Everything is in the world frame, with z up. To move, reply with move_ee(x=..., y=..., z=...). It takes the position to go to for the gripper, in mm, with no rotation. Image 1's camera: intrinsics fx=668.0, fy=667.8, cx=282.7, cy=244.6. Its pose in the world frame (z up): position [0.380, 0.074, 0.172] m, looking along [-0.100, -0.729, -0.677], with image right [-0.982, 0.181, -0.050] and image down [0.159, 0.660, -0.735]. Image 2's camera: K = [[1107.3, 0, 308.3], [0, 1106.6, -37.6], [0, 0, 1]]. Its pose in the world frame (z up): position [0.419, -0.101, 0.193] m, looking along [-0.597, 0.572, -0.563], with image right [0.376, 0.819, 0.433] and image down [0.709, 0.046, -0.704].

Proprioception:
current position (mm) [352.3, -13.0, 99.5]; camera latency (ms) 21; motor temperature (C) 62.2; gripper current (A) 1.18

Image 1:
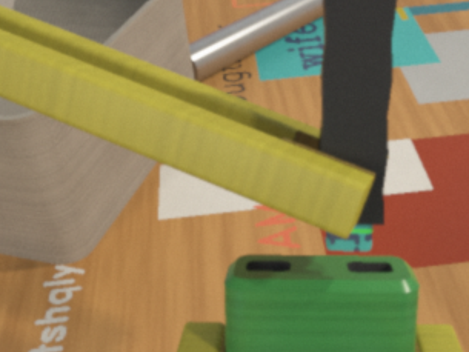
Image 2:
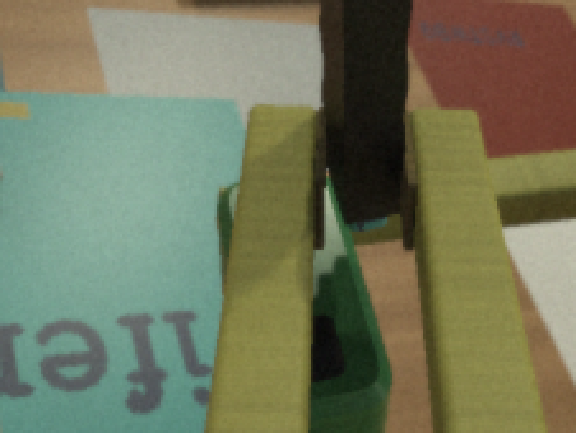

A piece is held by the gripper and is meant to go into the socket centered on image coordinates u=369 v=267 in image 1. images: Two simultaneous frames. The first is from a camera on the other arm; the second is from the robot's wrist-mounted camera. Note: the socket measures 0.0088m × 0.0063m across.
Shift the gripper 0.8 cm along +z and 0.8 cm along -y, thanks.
move_ee(x=352.3, y=-21.0, z=107.5)
